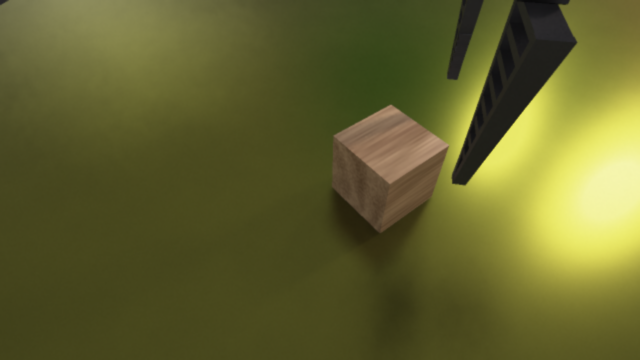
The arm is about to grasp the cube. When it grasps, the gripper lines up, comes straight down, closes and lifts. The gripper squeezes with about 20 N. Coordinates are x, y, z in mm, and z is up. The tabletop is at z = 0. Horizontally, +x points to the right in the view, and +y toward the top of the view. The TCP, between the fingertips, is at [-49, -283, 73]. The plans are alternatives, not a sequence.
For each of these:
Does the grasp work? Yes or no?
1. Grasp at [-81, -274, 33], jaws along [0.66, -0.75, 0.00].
Yes
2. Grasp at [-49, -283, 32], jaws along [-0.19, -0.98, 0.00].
No
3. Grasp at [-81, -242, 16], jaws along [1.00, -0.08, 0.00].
No
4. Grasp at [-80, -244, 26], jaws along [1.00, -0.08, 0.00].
No
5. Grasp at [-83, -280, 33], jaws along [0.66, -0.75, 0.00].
Yes
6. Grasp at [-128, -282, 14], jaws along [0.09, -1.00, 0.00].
No
